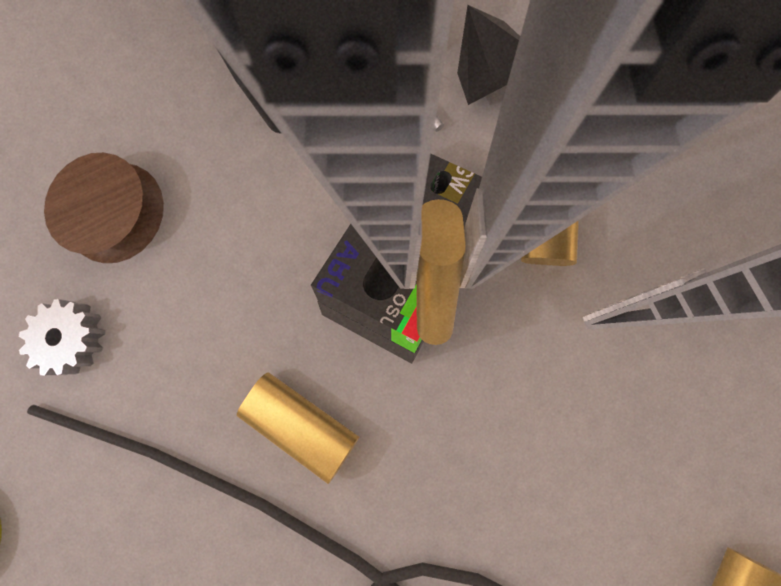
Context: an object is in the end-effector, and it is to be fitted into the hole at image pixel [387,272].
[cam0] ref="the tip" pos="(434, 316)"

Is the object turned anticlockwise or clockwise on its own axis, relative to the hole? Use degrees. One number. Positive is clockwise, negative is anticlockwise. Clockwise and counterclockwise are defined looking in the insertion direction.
-29
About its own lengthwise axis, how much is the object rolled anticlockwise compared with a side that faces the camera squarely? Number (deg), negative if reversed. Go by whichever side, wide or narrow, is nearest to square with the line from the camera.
6
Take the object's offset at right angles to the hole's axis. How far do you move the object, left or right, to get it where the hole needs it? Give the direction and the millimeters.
22.8 mm left
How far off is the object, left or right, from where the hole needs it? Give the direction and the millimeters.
22.8 mm right
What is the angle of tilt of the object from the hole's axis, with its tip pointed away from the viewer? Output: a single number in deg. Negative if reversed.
-11
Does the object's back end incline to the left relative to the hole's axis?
Yes
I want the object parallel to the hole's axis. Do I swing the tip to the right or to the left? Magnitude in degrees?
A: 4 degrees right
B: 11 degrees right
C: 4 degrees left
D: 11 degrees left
C
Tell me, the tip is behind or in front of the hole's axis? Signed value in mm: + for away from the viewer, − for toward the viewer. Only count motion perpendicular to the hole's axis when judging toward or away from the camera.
-19.5
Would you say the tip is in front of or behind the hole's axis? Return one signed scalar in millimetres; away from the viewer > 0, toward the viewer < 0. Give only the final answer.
-19.5
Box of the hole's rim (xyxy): [362, 246, 410, 300]
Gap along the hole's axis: 5.2 mm
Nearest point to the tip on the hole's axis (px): (386, 268)
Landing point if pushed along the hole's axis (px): (433, 319)
